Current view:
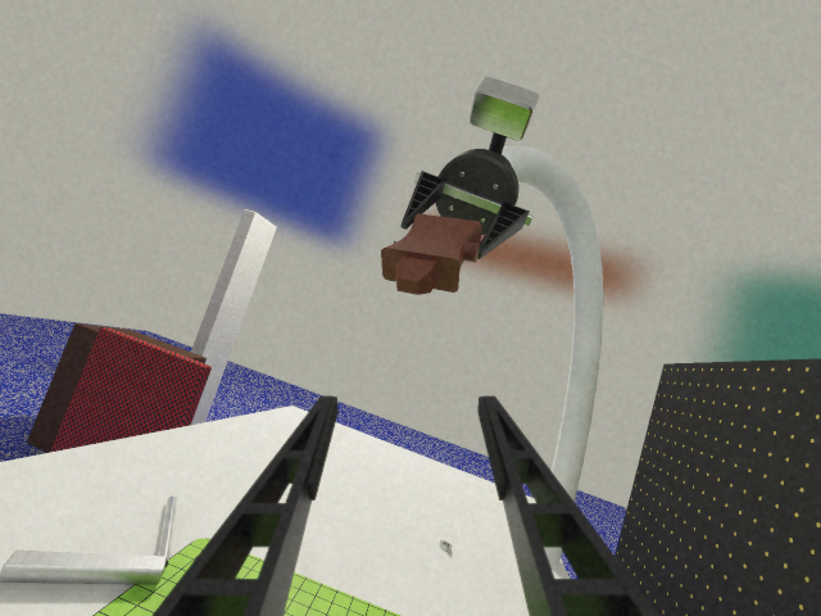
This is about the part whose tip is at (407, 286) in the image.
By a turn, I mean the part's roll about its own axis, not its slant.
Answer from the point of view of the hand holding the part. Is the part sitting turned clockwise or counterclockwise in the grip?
clockwise
